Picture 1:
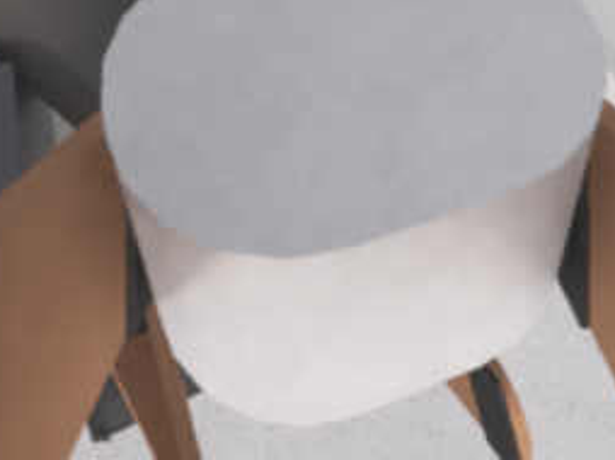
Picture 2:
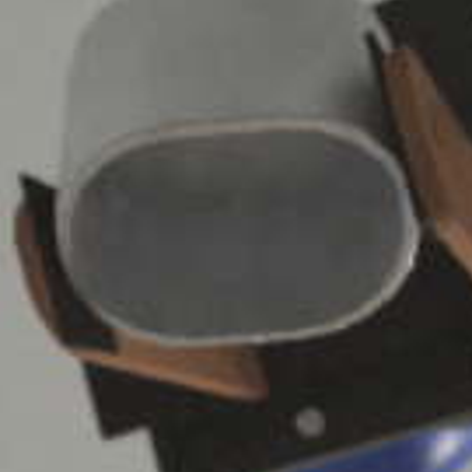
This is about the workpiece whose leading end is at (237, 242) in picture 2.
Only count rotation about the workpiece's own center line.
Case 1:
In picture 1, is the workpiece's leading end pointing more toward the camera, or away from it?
away
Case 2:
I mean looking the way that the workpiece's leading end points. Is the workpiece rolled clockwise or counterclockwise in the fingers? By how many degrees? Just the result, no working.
counterclockwise, 19°
